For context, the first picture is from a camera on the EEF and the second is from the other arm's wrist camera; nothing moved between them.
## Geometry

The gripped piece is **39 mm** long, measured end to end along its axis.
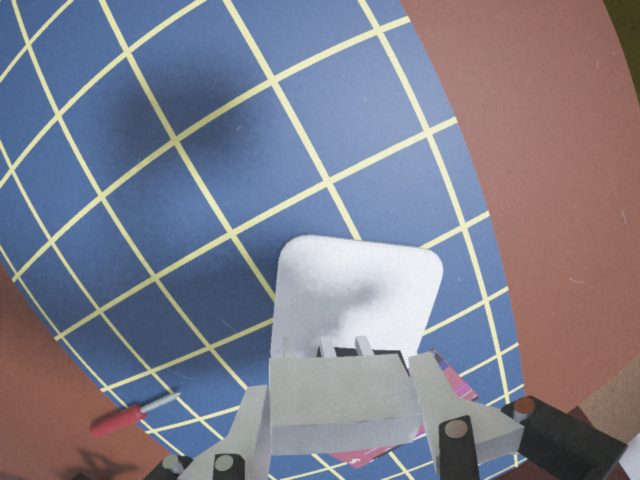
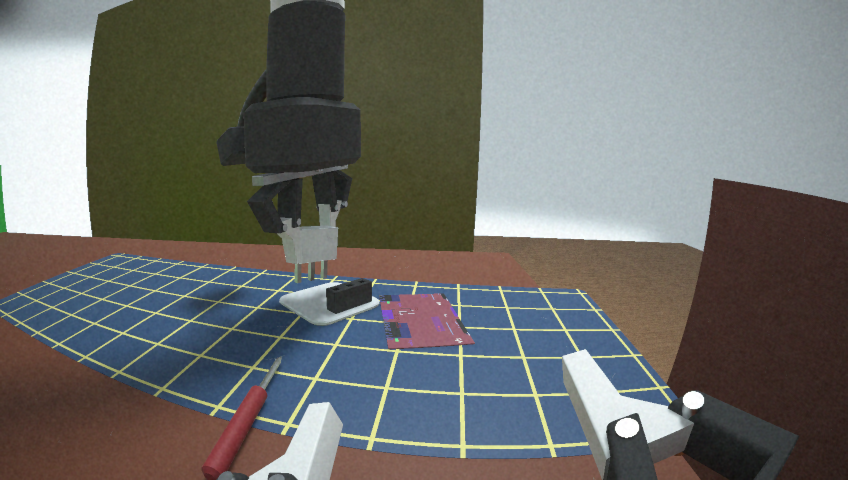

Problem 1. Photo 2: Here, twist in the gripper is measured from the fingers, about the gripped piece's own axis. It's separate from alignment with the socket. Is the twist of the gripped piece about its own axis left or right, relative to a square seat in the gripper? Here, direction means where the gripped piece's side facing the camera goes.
Left
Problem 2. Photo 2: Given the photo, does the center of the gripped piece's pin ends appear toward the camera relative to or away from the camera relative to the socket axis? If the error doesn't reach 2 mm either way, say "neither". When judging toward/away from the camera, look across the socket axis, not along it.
Away
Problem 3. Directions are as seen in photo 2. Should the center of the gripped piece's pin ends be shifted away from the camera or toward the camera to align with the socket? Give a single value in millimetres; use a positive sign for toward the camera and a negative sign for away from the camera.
7.8
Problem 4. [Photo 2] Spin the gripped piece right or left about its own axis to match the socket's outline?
Left
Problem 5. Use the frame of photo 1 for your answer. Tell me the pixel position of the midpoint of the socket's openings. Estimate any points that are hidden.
[364, 386]
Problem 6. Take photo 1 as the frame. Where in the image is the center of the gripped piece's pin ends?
[325, 340]
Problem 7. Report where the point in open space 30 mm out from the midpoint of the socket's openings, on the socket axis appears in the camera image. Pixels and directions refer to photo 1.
[377, 450]
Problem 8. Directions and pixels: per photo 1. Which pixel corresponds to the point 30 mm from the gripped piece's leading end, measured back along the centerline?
[342, 410]
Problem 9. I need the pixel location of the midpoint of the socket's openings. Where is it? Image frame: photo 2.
[349, 284]
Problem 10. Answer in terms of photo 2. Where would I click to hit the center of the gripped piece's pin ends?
[311, 280]
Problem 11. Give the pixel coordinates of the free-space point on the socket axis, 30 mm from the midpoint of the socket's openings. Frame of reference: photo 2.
[348, 244]
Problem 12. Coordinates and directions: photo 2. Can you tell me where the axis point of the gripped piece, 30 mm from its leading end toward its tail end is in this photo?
[312, 240]
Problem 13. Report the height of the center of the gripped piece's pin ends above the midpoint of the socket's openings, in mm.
1.8 mm
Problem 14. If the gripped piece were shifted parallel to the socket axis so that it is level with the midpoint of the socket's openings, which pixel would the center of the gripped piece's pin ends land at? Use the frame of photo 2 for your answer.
[311, 282]
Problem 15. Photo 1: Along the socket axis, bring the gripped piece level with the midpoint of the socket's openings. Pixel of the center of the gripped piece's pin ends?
[324, 337]
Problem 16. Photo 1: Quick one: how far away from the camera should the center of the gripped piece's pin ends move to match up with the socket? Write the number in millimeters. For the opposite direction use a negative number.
27.0
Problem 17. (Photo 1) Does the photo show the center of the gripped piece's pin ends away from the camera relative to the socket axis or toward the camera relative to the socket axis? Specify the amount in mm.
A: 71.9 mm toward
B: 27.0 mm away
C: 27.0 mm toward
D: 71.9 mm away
C
